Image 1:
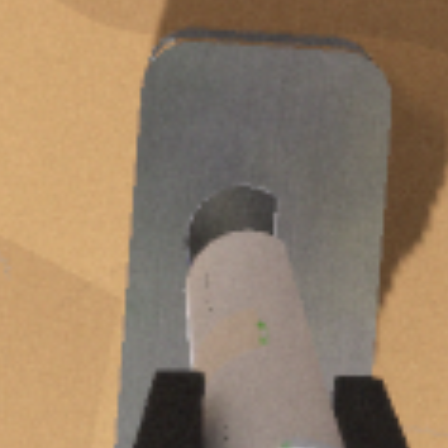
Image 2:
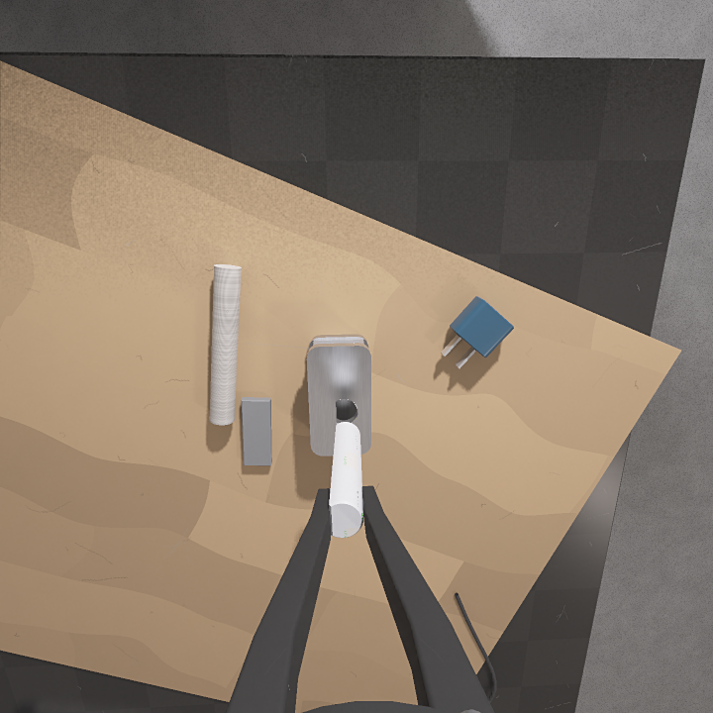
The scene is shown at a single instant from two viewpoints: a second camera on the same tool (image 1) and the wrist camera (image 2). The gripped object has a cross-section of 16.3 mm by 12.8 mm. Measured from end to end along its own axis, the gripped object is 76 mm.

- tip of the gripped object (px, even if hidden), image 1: [246, 289]
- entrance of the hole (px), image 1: [242, 242]
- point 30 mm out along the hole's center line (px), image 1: [246, 290]
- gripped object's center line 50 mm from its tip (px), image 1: [273, 425]
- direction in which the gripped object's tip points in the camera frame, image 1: [-0.09, -0.05, 0.99]
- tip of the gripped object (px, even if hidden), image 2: [345, 435]
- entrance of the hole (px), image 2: [343, 412]
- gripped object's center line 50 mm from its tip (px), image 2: [343, 484]
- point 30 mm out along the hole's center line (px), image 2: [345, 435]
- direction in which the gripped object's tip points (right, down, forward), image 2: [-0.01, -0.26, 0.97]
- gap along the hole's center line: 30 mm
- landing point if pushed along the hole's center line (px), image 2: [343, 412]
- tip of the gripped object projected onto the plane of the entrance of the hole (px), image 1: [242, 242]
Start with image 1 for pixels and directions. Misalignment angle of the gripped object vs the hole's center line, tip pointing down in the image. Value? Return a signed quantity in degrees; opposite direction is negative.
-3
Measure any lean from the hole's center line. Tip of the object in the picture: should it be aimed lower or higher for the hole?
lower
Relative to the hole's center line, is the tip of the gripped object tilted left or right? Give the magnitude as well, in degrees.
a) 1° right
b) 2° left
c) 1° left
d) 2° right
b
